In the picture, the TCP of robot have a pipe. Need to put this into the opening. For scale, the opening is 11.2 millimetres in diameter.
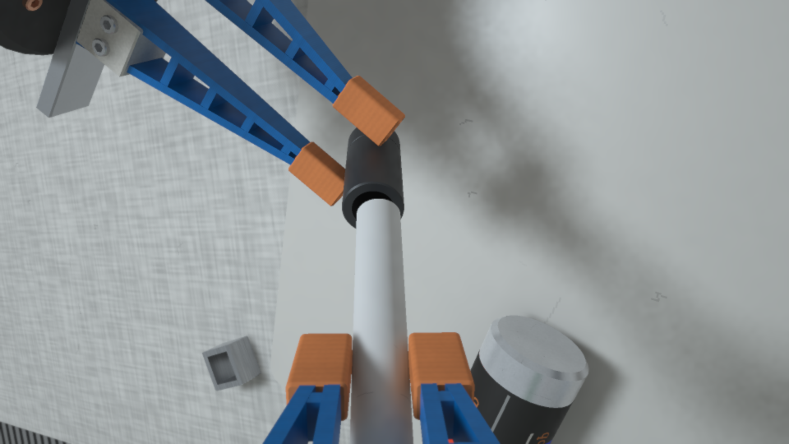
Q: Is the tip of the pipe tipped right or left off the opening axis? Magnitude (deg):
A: 1 deg left
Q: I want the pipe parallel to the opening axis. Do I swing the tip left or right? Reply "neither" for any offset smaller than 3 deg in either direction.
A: neither
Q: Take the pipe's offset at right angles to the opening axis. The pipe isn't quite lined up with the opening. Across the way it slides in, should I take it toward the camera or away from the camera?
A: away
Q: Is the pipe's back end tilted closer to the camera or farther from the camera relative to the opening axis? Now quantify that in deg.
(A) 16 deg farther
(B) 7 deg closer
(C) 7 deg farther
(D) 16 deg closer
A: C
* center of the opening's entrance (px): (373, 209)
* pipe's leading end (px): (378, 215)
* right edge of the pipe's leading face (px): (400, 215)
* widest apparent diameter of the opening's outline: 43 px
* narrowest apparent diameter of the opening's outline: 35 px
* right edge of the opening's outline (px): (394, 209)
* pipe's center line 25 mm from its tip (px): (379, 292)
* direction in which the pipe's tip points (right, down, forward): [-0.03, -0.68, 0.74]
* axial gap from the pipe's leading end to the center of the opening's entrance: 5.8 mm
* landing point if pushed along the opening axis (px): (378, 202)
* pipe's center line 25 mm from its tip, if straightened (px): (378, 282)
